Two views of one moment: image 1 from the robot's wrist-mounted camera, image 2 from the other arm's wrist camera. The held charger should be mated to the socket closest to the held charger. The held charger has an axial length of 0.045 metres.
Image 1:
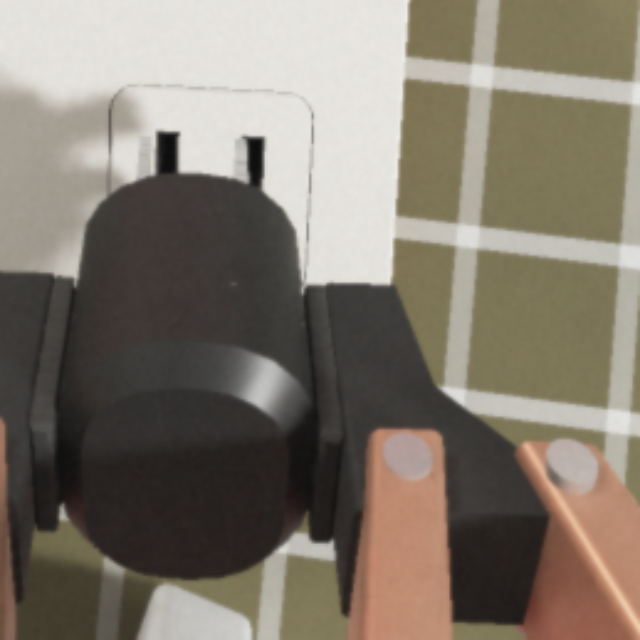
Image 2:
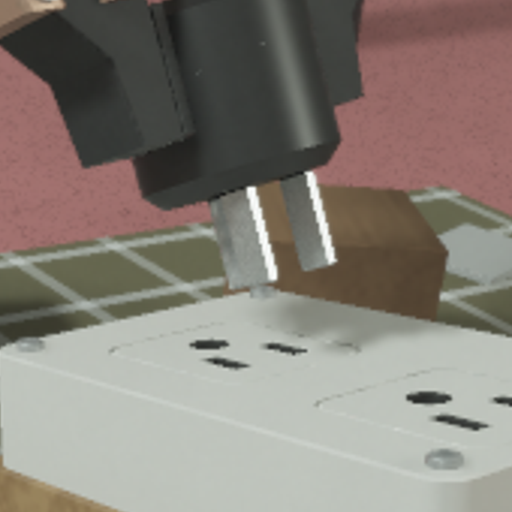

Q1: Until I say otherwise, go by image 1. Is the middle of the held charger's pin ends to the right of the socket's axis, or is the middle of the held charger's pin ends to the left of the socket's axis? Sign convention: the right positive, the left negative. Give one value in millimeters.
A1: -2
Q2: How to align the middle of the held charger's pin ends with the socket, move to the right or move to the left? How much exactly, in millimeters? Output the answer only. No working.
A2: 2 mm right
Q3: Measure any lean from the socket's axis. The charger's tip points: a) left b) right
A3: a
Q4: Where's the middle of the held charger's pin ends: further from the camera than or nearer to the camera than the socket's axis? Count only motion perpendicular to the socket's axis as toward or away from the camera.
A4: nearer
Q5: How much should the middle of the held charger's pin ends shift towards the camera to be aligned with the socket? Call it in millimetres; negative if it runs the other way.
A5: -6
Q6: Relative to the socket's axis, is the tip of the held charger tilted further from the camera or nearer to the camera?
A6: nearer
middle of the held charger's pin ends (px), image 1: [191, 184]
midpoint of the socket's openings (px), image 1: [208, 193]
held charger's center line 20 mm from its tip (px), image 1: [189, 296]
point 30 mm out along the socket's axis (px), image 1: [195, 296]
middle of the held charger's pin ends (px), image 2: [269, 281]
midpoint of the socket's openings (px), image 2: [233, 350]
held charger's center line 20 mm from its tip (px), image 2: [236, 158]
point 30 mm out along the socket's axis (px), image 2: [231, 165]
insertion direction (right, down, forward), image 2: [0.04, 0.95, 0.32]
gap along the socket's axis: 12 mm
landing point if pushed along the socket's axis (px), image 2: [269, 355]
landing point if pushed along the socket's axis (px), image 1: [197, 151]
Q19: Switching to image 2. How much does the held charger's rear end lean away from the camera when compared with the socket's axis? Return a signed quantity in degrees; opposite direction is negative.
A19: 10.4
